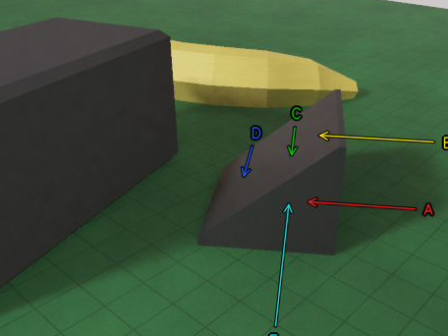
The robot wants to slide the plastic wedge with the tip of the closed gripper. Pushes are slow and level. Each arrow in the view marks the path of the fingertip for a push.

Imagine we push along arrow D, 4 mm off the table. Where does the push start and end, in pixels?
From (252, 146) to (243, 176)

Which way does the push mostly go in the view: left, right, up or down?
down

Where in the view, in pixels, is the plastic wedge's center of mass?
(291, 178)

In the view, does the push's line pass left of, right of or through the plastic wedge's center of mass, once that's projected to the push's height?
Left of it

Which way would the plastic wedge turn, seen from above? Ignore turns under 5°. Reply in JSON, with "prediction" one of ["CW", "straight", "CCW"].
{"prediction": "CCW"}
